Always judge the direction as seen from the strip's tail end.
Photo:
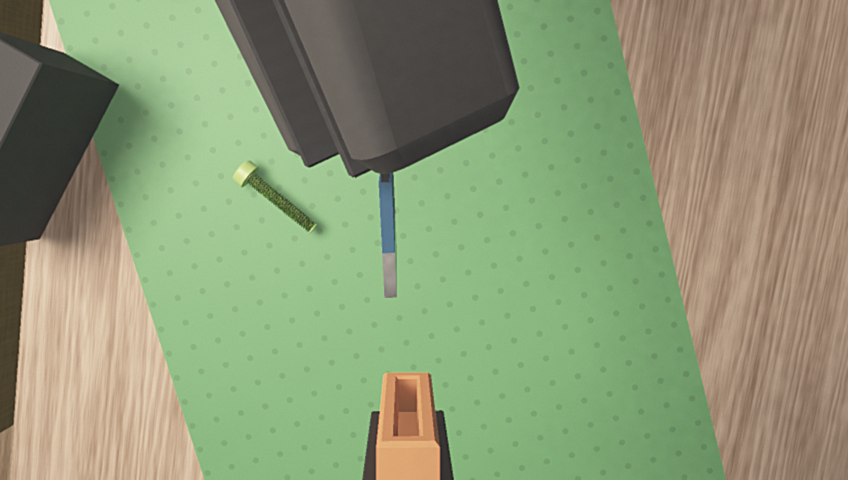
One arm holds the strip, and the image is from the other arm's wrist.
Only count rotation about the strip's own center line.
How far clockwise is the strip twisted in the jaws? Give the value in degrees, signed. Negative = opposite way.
+22
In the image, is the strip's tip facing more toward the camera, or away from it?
Away
